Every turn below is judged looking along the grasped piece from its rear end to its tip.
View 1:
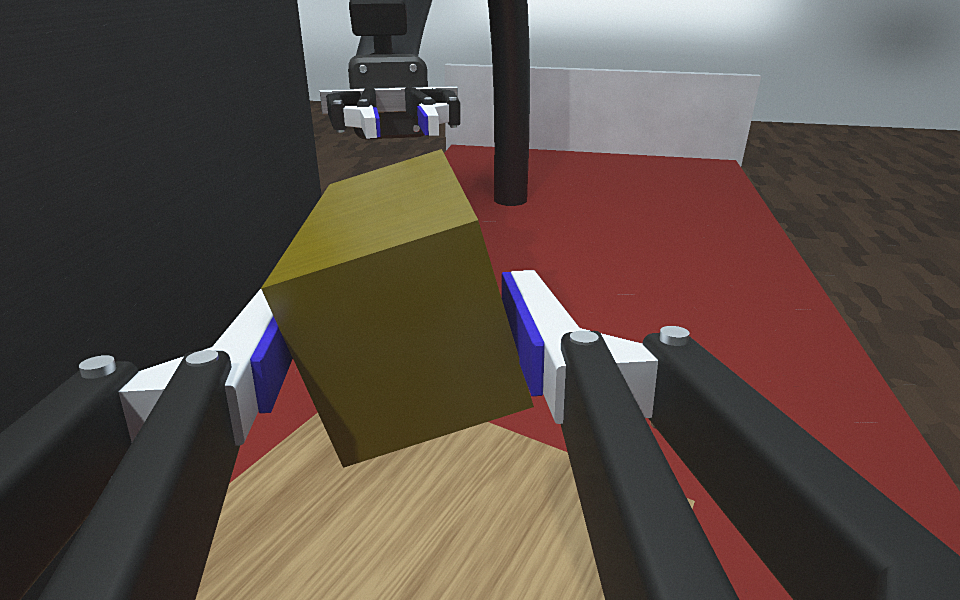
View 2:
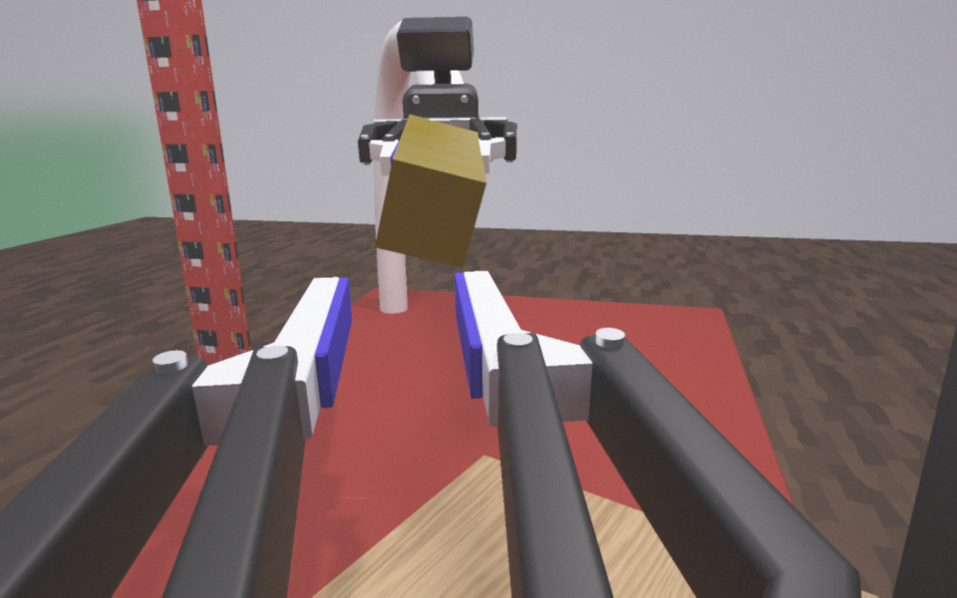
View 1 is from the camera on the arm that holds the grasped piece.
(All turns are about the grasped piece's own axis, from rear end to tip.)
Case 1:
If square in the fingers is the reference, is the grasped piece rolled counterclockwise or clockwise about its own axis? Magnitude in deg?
Counterclockwise, 16°

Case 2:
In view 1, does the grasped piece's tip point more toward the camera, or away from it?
Away

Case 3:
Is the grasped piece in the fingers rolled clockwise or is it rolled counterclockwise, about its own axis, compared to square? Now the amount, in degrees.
Counterclockwise, 16°

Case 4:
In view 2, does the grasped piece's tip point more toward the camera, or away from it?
Toward
